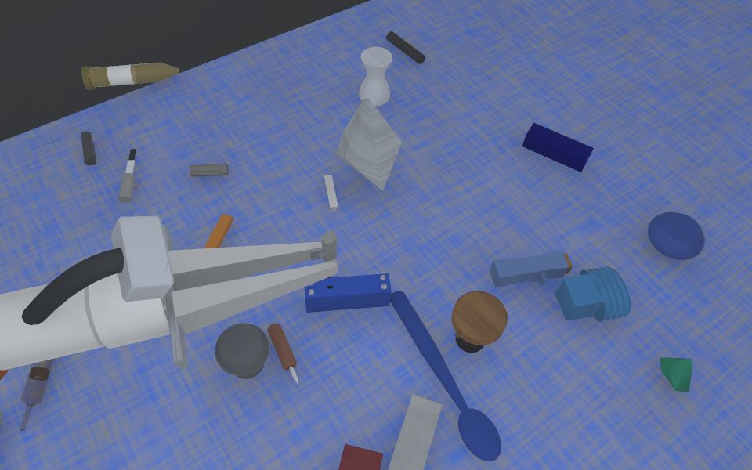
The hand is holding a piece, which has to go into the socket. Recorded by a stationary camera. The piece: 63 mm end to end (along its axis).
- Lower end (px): [330, 276]
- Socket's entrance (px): [329, 287]
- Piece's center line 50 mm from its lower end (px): [329, 245]
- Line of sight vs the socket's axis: 29.0°
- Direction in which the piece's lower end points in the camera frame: [-0.05, 0.49, 0.87]
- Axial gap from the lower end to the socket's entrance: 20.6 mm
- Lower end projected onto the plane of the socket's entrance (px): [331, 288]
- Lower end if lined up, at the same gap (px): [329, 274]
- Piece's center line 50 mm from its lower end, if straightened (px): [329, 241]

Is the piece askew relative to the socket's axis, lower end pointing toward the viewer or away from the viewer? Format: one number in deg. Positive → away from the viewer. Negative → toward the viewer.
4.6

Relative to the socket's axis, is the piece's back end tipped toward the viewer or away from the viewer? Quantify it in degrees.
Toward, 4.6°

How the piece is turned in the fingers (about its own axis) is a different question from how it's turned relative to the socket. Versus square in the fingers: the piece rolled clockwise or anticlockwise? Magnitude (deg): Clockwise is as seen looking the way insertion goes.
Unclear from this view: probably between 3.0° anticlockwise and 50.0° anticlockwise. I'd look again from closer, or from another side.

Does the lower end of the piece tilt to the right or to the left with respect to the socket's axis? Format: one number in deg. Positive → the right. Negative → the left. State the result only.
0.0

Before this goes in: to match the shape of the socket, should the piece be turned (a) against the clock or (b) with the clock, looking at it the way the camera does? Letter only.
b

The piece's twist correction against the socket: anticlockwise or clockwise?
The twist correction is clockwise.
